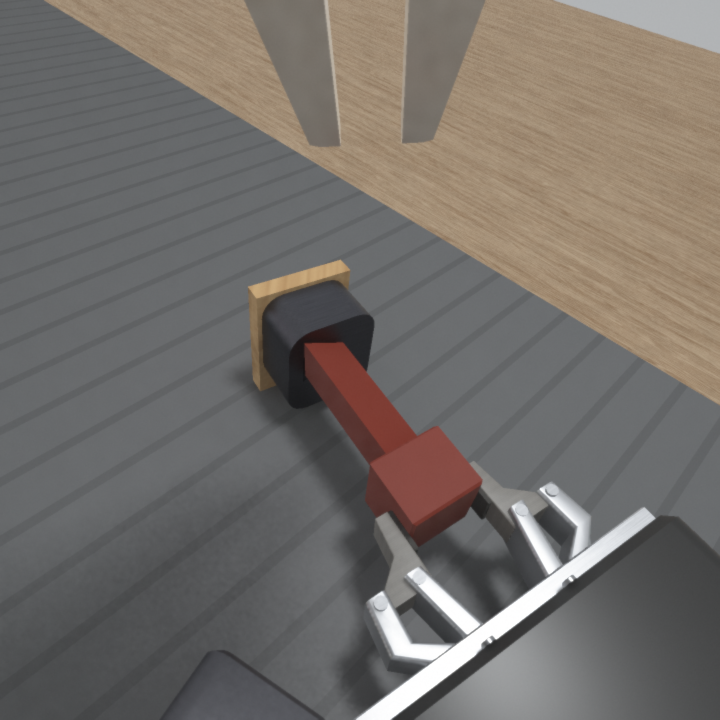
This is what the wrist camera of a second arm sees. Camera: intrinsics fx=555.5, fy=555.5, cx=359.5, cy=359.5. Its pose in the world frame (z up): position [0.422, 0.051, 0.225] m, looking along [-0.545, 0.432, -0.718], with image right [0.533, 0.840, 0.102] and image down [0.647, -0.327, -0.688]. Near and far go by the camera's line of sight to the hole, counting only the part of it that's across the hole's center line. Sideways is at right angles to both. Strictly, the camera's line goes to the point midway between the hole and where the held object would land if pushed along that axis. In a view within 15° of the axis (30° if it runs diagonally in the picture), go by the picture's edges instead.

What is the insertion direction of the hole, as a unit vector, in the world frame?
[-1.00, 0.00, 0.00]
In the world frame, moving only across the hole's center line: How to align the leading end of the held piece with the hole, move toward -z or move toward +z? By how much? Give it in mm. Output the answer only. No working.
4 mm -z
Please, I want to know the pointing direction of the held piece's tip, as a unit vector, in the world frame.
[-1.00, -0.02, 0.06]
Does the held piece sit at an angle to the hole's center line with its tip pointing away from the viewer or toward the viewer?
toward
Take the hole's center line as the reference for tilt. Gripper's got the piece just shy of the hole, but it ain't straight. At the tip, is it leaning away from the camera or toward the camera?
Toward
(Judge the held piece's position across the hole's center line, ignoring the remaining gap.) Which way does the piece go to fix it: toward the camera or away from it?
Away from the camera, 4 mm.
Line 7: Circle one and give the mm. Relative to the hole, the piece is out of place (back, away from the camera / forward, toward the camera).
Forward, toward the camera, 4 mm
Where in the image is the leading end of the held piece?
[317, 354]
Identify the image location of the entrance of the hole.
[317, 359]
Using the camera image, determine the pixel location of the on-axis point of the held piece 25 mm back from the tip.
[347, 393]
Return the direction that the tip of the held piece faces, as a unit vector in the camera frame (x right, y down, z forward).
[-0.54, -0.68, 0.50]
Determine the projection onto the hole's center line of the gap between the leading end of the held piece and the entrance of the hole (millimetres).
1
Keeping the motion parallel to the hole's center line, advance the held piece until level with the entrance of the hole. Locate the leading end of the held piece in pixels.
[317, 353]
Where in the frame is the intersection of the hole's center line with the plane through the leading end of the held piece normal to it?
[318, 360]
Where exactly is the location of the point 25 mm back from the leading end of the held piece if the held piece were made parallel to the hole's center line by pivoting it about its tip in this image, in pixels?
[346, 392]
